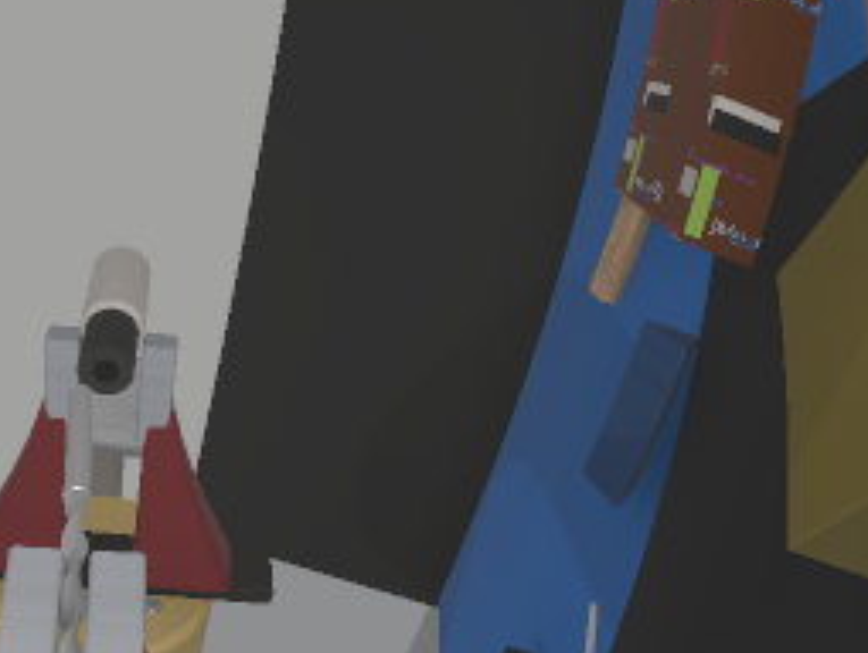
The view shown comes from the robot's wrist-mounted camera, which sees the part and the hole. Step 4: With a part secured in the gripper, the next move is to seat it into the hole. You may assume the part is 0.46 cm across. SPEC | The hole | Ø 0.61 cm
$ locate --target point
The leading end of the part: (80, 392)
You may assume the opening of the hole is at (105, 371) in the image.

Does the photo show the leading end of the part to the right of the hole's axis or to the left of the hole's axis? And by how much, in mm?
left, 4.4 mm
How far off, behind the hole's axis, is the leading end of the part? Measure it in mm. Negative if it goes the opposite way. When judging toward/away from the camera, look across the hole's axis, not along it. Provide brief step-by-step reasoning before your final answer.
Leading end at (80, 392), hole at (105, 371)
Gap along the axis ≈ 21.1 mm
Pushed straight in, it lands at (91, 337)
Its miss has a component of 30.8 px toward the viewer
Scale that way ≈ 3.82 px/mm
Offset = 30.8 / 3.82 = 8.1 mm
So: -8.1
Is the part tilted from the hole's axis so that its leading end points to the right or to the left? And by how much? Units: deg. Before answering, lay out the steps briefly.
Leading end at (80, 392)
50 mm back along its center line: (73, 592)
If it were straight, that would be at (43, 580)
The difference has a component of 31.3 px to the right
At about 6.57 px/mm, that's 31.3 / 6.57 = 4.8 mm
Its tail end leans asin(4.8 / 50) = 6° that way, so its leading end points to the left
So: left, 6°
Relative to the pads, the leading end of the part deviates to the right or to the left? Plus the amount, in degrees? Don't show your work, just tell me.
left, 2°
